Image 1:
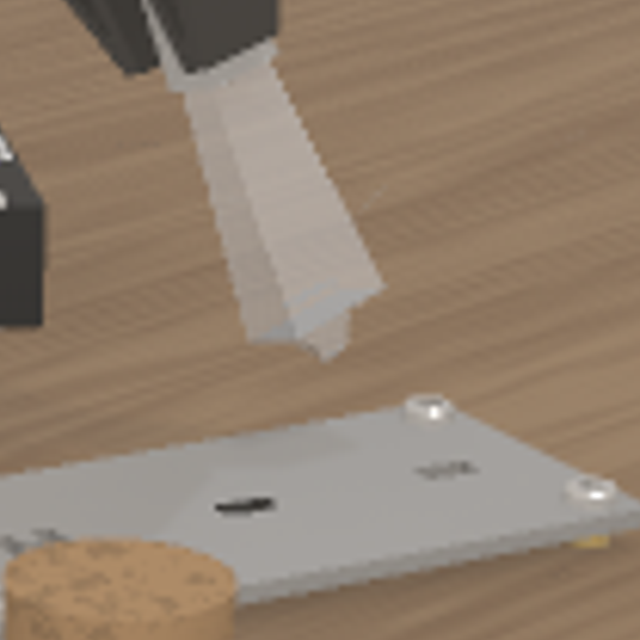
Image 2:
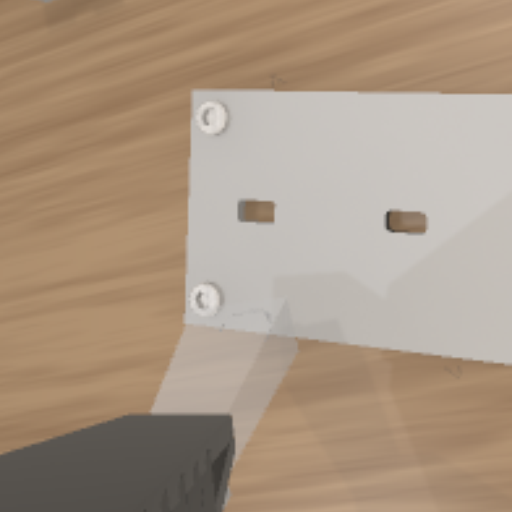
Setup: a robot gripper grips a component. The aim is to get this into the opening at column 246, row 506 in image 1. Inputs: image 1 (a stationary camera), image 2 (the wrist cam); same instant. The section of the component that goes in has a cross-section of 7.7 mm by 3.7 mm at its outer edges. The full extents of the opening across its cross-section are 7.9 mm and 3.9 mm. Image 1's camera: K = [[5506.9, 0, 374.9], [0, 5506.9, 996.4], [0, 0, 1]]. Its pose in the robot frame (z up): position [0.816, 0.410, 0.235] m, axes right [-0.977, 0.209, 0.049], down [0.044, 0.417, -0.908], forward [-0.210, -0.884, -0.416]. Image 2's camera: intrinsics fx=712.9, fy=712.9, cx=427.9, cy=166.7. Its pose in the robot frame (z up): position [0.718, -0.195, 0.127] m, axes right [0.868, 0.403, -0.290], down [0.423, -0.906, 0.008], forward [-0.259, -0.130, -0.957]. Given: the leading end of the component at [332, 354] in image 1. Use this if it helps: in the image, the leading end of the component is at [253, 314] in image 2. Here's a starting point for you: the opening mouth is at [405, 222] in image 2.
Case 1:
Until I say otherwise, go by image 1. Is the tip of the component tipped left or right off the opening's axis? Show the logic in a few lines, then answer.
Tip at [332, 354]
30 mm back along its center line: [248, 136]
If it were straight, that would be at [342, 125]
The difference has a component of 93.6 px left
At about 7.97 px/mm, that's 93.6 / 7.97 = 11.7 mm
Its back end leans asin(11.7 / 30) = 23° that way, so its tip points right
Answer: right
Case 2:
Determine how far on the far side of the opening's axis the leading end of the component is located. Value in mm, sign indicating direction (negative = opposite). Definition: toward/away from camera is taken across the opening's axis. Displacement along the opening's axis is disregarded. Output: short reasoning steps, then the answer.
Image 1: tip at [332, 354], opening at [246, 506]
Image 2: tip at [253, 314], opening at [405, 222]
Let g be the gap along the axis, d the offset away from image 1's camera, and s the offset to the right in image 1
s ≈ 9.9 mm
In image 1 it looks 19.8 mm out along the axis: 0.94 g + 0.34 d = 19.8
In image 2 it looks 29.6 mm out along the axis: 0.33 g + 0.74 d + 0.58 s = 29.6
Solving: g = 11.2 mm, d = 27.2 mm
Answer: 27.2
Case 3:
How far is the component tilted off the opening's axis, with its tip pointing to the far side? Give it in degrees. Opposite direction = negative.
-4
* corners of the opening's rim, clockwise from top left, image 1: [211, 506], [264, 497], [282, 506], [228, 516]
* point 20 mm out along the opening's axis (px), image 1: [253, 352]
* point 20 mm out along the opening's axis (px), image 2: [363, 232]
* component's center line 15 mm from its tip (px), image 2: [230, 361]
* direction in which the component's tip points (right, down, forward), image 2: [0.00, -0.29, 0.96]
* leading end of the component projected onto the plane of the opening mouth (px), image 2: [285, 301]
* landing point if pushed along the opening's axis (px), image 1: [328, 439]
